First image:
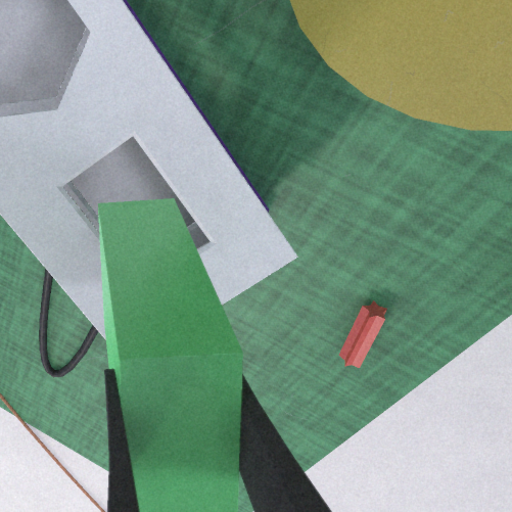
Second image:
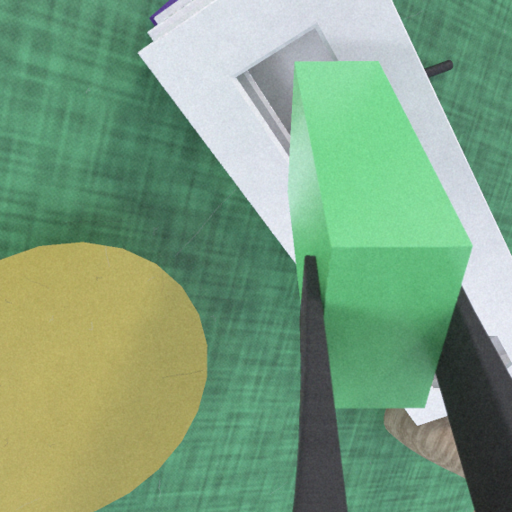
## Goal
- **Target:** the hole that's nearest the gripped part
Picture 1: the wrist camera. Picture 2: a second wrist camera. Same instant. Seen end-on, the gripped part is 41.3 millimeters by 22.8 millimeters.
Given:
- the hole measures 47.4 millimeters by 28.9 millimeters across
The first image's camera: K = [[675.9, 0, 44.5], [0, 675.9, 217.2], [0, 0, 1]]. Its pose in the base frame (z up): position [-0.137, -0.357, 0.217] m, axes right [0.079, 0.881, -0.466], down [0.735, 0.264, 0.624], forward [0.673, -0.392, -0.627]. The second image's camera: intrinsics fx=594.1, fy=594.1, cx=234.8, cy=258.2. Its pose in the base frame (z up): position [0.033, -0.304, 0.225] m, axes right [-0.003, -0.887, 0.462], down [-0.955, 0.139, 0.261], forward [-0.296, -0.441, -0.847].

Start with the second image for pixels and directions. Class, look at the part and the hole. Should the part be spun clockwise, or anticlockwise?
anticlockwise
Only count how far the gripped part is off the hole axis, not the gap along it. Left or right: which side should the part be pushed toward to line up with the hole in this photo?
left
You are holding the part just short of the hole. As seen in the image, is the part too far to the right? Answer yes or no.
Yes
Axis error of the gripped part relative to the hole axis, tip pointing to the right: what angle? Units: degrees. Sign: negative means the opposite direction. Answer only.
-2
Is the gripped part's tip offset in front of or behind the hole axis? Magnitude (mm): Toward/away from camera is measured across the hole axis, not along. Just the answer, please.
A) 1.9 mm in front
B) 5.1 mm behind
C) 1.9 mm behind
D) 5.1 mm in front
D
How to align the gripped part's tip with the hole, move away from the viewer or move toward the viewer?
away
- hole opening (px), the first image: (137, 215)
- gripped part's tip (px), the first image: (137, 262)
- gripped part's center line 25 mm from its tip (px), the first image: (147, 301)
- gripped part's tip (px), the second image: (329, 131)
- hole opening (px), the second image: (311, 114)
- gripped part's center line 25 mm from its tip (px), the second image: (340, 174)
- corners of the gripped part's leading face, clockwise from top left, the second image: (294, 61), (378, 60), (360, 191), (287, 191)
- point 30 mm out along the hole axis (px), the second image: (317, 158)
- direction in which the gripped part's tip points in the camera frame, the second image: [0.01, -0.62, 0.79]
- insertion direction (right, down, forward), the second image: [0.03, -0.62, 0.78]
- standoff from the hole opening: 24.4 mm
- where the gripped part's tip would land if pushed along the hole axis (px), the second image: (322, 97)
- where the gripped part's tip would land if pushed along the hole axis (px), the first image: (128, 232)
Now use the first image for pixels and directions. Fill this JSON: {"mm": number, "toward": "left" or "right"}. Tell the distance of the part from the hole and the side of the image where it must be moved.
{"mm": 4.8, "toward": "right"}
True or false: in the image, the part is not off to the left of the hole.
False
